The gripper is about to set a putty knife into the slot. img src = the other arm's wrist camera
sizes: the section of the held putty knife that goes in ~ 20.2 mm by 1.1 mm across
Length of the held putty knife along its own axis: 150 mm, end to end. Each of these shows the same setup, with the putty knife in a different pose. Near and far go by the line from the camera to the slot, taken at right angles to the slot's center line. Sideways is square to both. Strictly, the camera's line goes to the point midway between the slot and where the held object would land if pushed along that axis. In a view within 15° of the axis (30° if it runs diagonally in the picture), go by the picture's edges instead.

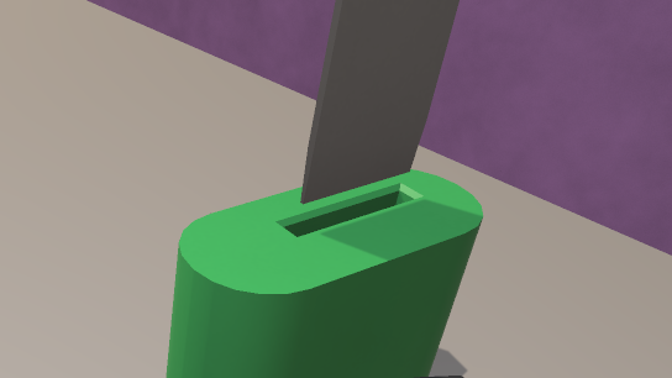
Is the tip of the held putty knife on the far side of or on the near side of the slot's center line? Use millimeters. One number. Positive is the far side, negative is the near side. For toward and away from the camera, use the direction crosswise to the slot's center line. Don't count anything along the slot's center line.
0
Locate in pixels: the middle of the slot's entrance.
(351, 208)
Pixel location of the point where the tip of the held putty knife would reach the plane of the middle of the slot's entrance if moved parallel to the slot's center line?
(351, 208)

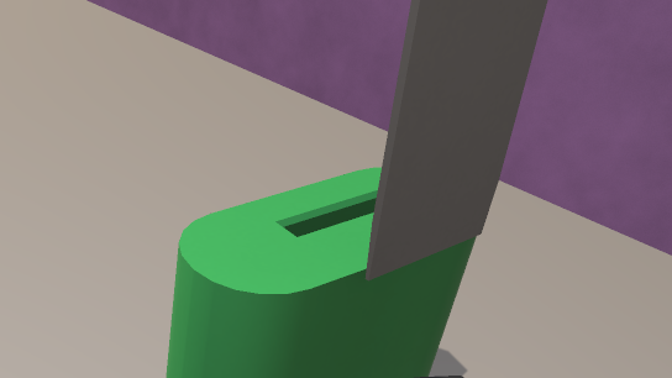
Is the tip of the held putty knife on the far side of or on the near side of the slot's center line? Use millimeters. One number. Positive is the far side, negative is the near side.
-10
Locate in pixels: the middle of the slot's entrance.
(351, 208)
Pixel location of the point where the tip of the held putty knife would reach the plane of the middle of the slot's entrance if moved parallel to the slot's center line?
(423, 260)

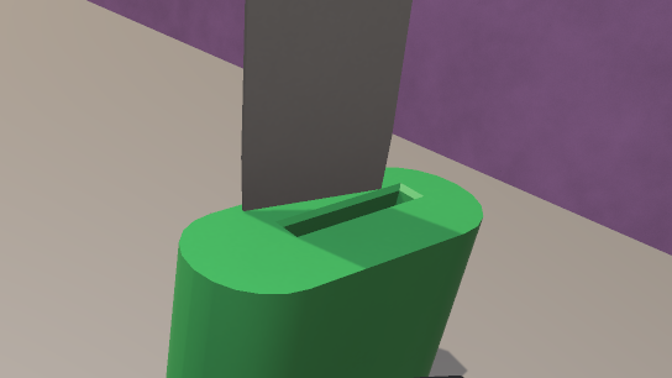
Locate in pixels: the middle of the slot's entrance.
(351, 208)
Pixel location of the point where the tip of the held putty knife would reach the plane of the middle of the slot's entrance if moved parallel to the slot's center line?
(310, 207)

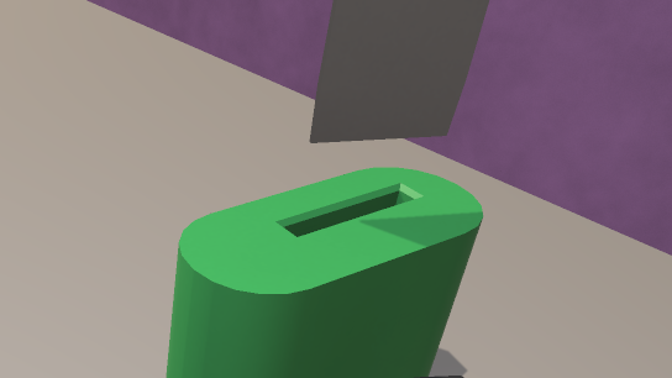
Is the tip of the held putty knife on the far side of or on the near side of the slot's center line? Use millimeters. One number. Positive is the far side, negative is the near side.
4
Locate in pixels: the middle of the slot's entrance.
(351, 208)
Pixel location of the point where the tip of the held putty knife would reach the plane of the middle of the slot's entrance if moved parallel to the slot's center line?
(364, 196)

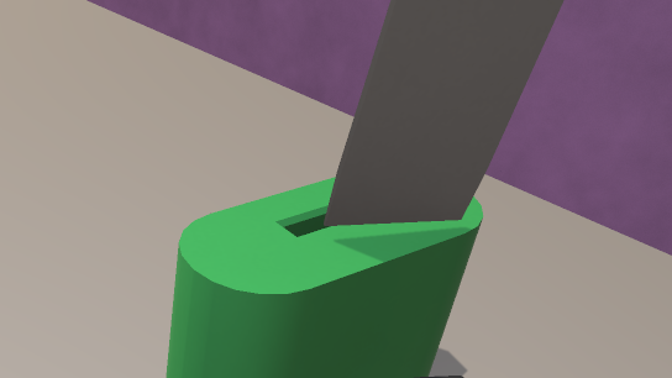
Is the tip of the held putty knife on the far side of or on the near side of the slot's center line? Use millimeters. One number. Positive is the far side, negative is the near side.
-4
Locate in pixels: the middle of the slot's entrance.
(351, 208)
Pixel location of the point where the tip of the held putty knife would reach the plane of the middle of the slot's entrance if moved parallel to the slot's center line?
(390, 230)

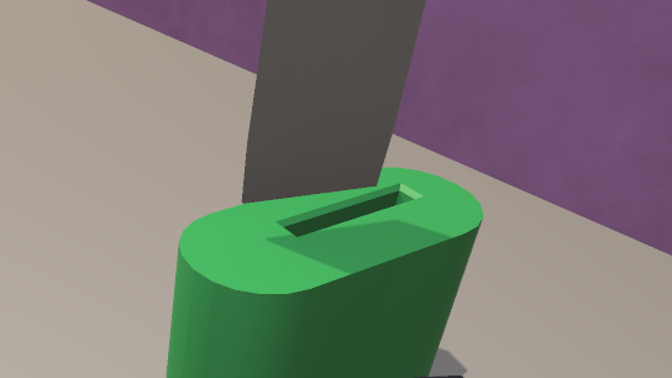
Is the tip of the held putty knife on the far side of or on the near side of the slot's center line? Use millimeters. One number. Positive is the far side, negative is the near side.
-5
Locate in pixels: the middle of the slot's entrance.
(351, 208)
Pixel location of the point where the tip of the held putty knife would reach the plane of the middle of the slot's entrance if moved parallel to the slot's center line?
(305, 220)

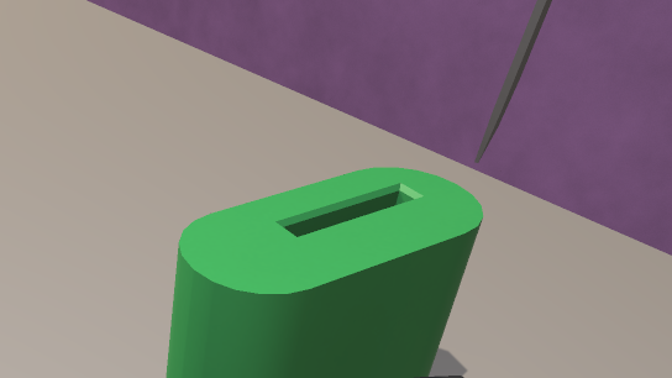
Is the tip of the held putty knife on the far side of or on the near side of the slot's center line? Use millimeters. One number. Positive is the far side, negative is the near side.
26
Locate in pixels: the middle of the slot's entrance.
(351, 208)
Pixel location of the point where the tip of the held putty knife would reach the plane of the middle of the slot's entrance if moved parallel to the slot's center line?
(483, 154)

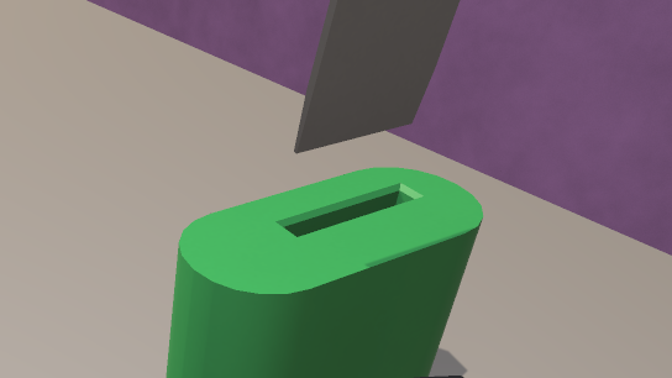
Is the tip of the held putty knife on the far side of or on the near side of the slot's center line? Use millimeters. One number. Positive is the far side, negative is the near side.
-3
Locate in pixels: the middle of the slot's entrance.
(351, 208)
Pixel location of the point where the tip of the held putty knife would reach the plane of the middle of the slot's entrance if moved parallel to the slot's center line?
(337, 216)
